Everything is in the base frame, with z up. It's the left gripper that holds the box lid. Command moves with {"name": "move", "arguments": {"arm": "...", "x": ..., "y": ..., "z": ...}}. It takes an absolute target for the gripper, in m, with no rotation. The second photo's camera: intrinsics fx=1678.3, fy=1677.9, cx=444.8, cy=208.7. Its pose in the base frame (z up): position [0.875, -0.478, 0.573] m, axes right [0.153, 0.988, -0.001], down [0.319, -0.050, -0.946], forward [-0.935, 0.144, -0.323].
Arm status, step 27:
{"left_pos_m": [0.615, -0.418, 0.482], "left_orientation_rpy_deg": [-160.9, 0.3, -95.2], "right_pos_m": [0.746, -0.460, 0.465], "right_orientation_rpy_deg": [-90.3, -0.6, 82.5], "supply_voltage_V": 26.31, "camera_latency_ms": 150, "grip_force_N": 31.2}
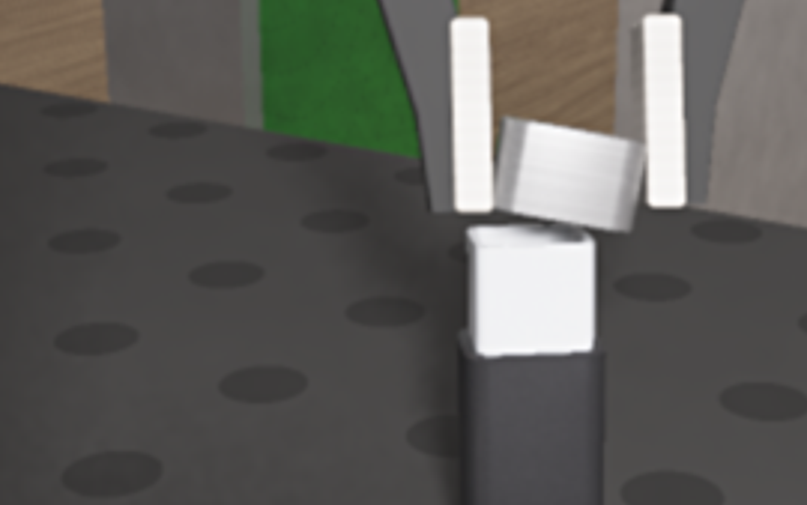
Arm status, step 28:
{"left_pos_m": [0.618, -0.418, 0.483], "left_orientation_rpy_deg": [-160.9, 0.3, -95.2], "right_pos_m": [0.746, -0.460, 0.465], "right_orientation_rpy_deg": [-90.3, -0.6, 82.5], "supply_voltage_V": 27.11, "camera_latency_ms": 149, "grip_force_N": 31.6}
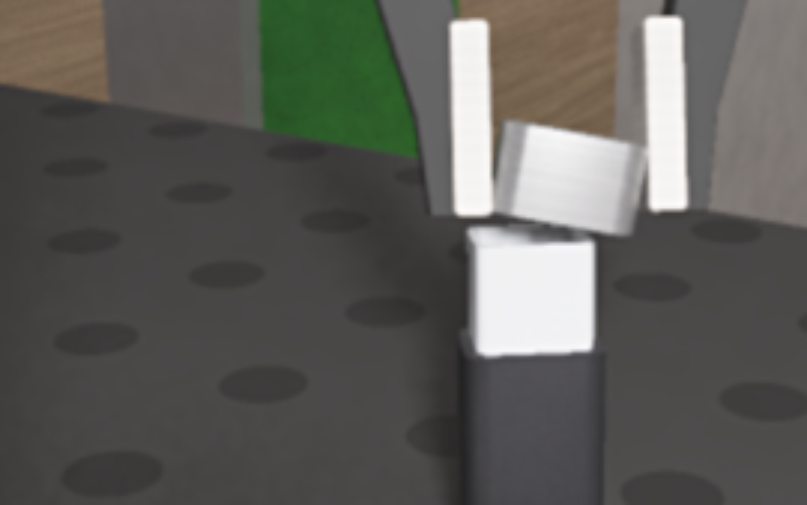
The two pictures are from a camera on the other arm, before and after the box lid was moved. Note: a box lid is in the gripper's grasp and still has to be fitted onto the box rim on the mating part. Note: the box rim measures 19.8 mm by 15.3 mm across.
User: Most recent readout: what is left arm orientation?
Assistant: [-160.9, 0.3, -95.2]
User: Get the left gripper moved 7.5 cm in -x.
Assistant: {"name": "move", "arguments": {"arm": "left", "x": 0.543, "y": -0.418, "z": 0.483}}
